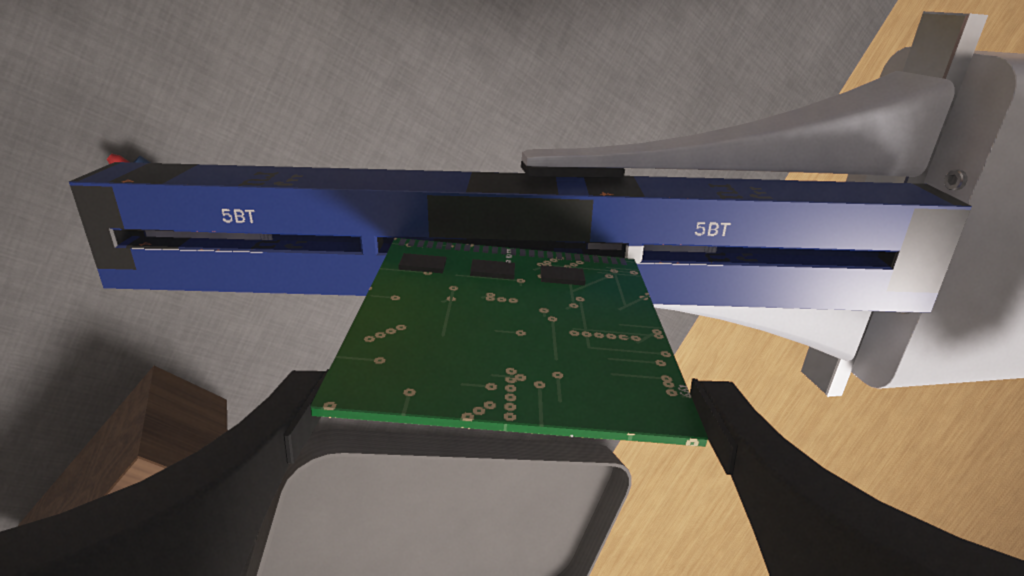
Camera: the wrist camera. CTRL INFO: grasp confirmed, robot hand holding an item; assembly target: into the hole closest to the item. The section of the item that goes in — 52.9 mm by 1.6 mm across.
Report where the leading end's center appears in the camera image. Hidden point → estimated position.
(515, 251)
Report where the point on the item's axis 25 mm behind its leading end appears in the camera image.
(513, 305)
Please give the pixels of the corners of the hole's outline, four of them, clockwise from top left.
(376, 237), (626, 244), (625, 260), (377, 253)
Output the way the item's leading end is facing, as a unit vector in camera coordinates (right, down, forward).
[0.01, -0.45, 0.89]
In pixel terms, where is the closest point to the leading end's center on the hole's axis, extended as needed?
(501, 249)
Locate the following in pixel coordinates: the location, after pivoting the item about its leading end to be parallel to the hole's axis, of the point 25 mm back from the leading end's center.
(512, 305)
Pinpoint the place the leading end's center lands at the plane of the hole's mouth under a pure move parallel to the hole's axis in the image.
(515, 250)
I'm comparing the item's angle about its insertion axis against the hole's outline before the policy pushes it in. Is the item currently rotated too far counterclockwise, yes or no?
No.
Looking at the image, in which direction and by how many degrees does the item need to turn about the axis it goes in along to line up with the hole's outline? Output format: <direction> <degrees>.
counterclockwise 4
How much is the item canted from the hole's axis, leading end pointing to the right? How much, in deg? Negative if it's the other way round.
-1
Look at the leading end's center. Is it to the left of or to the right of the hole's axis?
right
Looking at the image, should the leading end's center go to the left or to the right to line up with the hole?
left
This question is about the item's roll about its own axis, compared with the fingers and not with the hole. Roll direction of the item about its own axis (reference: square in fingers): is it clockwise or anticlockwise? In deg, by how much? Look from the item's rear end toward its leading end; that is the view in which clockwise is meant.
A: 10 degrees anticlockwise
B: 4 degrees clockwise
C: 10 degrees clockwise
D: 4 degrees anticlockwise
B
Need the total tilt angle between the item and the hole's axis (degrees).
1
